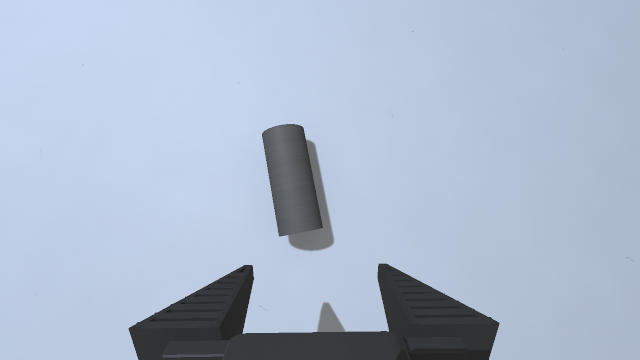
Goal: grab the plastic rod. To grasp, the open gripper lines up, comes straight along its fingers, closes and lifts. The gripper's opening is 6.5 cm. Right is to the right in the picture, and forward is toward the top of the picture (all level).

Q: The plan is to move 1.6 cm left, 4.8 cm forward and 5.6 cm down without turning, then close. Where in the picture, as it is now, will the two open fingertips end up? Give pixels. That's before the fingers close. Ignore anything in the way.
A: (250, 193) and (337, 192)

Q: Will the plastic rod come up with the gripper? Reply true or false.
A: false
